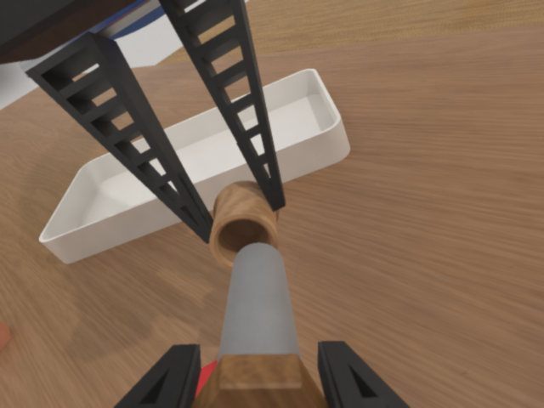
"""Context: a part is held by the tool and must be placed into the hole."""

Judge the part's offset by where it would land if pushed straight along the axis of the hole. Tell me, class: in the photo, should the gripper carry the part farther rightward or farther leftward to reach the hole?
It should carry it farther leftward.
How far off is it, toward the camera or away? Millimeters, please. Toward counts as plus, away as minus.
-3.2 mm
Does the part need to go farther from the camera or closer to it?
Closer to the camera, by 3.2 mm.
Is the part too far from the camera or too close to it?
Too far from the camera, by 3.2 mm.
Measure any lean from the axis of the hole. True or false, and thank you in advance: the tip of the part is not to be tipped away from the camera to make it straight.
True
